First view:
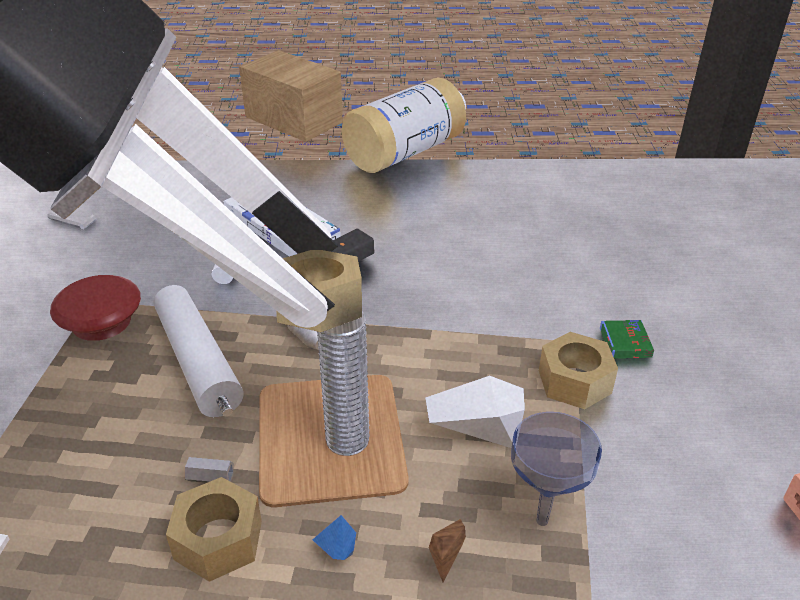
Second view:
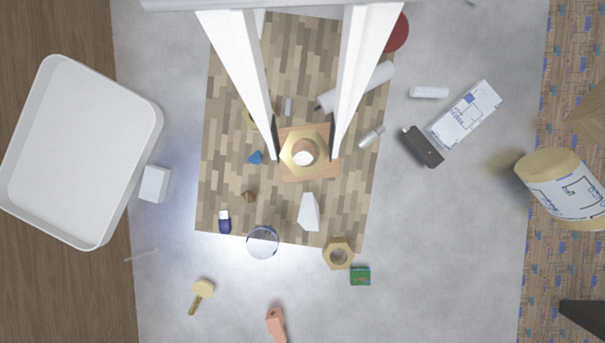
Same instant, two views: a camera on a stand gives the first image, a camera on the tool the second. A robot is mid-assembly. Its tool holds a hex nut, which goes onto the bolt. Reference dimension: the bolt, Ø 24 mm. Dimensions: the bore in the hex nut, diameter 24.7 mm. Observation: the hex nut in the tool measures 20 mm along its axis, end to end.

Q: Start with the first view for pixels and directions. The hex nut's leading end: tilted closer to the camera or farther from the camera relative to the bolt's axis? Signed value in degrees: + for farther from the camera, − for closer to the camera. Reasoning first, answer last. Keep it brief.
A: If it were straight, the hex nut would be seen about 51° from end-on
It's seen about 61° from end-on
Its back end leans 61 - 51 = 10° farther from the camera, so its leading end points closer to the camera
Answer: -10
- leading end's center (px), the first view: (318, 308)
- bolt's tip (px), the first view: (341, 318)
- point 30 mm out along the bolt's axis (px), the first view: (338, 267)
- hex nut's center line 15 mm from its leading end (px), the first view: (317, 279)
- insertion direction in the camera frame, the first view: [0.00, 0.78, 0.63]
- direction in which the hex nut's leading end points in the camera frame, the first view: [-0.01, 0.88, 0.48]
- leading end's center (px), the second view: (301, 152)
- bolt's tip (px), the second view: (302, 162)
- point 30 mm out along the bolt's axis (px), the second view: (302, 164)
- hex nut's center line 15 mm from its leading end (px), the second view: (304, 152)
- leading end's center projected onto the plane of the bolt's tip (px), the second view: (302, 152)
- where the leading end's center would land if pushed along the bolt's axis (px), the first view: (319, 319)
